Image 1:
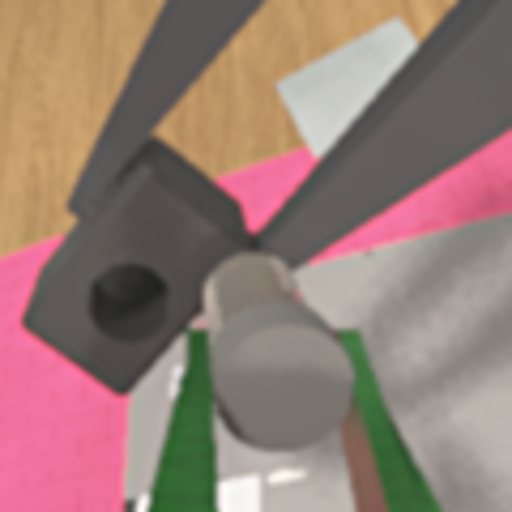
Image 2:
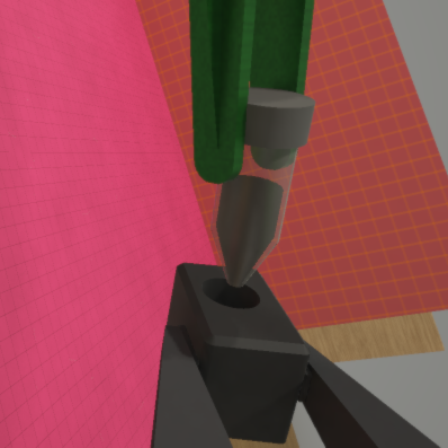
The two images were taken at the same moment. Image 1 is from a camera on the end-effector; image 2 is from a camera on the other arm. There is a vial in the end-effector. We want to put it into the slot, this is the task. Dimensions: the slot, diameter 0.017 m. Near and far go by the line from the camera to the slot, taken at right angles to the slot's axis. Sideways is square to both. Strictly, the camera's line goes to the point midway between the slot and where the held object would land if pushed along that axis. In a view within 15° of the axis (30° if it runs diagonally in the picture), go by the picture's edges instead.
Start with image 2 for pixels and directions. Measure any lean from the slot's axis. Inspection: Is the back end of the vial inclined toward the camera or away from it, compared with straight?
The back end is inclined 3° toward the camera.
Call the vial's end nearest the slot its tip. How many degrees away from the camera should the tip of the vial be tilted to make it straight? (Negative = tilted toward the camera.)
-3°
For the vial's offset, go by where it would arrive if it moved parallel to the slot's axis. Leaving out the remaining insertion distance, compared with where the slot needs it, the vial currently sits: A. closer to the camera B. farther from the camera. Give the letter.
A
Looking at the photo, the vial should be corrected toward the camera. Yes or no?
No
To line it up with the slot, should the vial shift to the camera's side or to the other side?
the other side
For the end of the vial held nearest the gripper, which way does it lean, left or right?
left
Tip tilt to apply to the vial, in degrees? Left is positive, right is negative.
+2°
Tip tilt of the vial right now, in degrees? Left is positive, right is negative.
-2°
